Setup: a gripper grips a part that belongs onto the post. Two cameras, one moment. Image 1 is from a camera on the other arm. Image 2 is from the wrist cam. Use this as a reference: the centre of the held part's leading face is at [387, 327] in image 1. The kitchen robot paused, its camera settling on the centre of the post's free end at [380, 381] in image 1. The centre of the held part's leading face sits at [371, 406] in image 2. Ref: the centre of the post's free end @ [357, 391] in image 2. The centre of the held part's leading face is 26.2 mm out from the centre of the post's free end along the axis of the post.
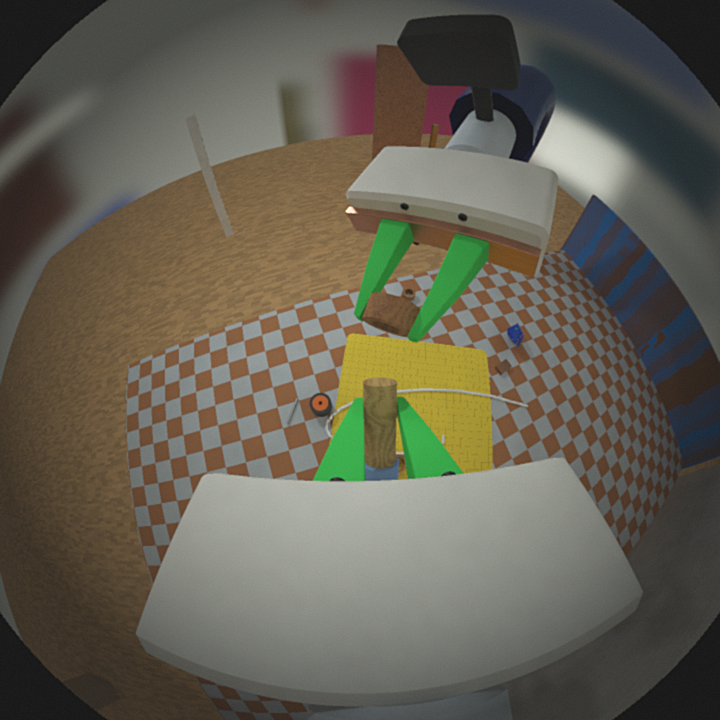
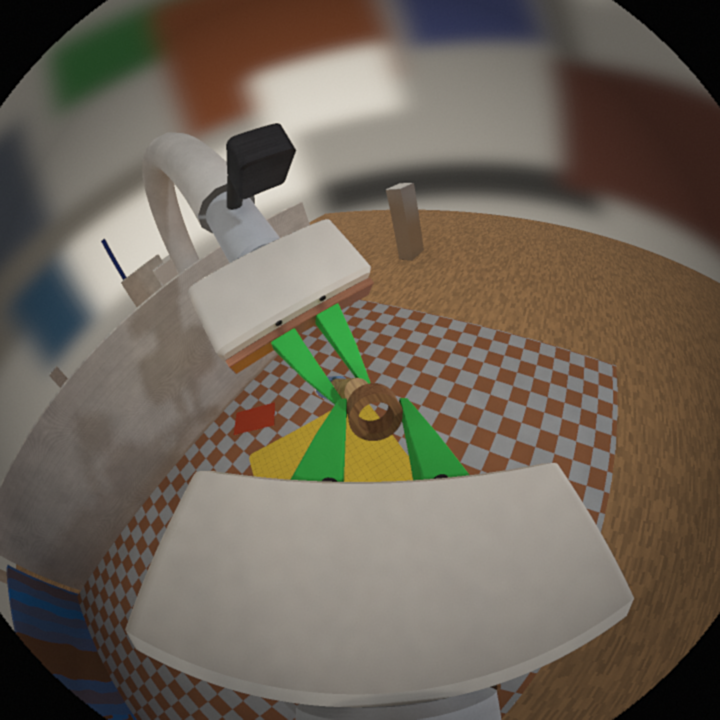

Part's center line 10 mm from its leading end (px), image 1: [393, 309]
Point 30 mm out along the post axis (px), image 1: [379, 320]
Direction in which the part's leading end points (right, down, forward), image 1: [-0.34, 0.94, -0.04]
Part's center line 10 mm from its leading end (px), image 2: [375, 415]
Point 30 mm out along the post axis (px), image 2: [376, 394]
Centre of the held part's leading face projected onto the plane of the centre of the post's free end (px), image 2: [356, 402]
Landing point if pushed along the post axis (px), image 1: [387, 379]
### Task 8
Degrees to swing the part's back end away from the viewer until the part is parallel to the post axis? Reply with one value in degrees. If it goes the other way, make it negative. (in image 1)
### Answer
-15
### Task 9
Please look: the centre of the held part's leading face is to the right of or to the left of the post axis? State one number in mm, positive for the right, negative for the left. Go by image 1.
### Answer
3.9
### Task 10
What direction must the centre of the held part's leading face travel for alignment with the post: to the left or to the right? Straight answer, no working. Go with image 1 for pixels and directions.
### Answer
Left
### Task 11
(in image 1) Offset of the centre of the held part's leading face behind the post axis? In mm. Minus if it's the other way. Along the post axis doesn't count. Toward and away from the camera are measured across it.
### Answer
5.1
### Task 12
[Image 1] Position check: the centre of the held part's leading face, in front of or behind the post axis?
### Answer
Behind
